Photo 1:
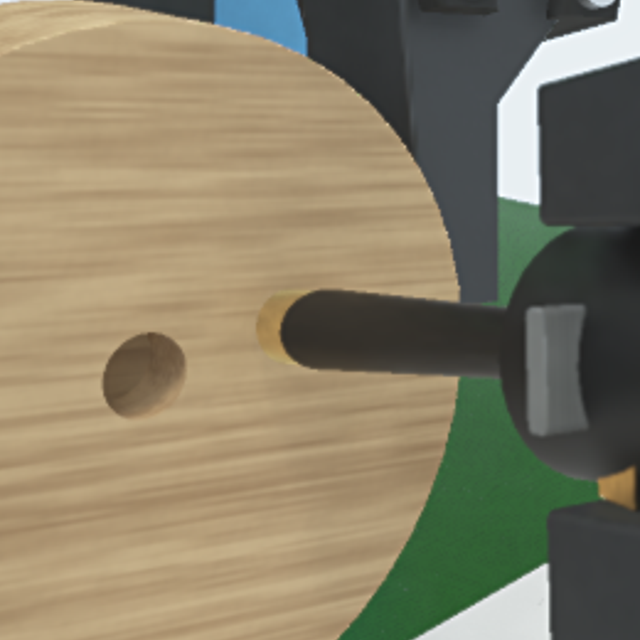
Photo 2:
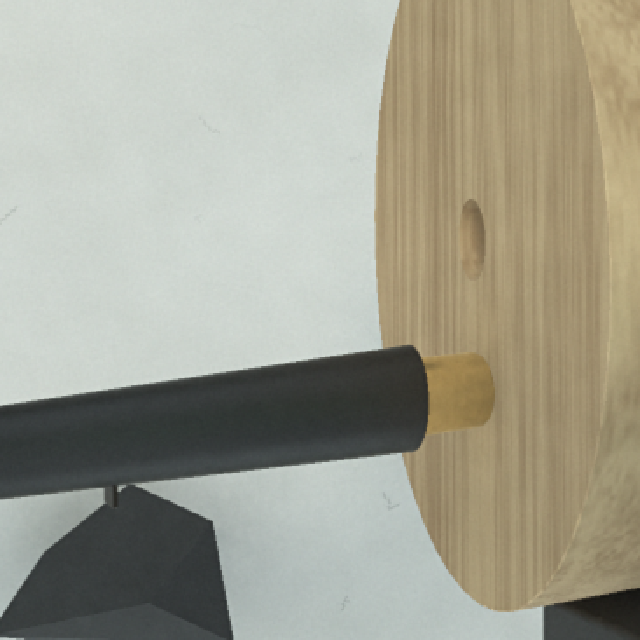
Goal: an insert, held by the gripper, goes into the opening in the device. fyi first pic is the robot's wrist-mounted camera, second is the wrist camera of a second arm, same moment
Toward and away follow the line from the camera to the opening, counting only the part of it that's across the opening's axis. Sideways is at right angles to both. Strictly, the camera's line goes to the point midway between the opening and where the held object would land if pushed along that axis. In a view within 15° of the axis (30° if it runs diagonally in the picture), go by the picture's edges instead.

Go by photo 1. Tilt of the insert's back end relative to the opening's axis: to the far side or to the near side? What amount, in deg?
6° to the near side
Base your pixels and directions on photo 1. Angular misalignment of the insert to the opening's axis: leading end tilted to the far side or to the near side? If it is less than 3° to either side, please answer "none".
far side
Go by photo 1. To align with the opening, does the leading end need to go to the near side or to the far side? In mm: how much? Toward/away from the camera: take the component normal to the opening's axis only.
8.5 mm to the near side
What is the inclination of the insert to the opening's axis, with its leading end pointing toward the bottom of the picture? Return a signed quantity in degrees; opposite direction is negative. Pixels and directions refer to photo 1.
9
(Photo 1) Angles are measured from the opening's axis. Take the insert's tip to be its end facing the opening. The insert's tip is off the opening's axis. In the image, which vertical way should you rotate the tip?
Up
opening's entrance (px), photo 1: (145, 376)
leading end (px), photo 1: (287, 326)
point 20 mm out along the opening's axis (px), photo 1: (294, 452)
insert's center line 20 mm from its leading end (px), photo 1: (442, 338)
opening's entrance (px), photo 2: (471, 239)
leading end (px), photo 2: (476, 389)
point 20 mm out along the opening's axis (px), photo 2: (198, 252)
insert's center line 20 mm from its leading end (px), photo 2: (206, 425)
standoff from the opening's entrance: 0.6 mm
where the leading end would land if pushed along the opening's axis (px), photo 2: (484, 388)
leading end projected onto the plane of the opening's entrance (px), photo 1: (283, 324)
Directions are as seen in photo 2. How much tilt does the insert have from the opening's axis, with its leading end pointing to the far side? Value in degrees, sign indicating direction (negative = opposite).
11
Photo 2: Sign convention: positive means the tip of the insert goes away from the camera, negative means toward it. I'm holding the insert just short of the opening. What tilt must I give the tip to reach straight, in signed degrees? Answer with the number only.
-11
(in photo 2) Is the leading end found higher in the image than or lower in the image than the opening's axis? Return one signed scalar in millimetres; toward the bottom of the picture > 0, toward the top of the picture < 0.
11.3
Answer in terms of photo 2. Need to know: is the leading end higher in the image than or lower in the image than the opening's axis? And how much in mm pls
11.3 mm lower
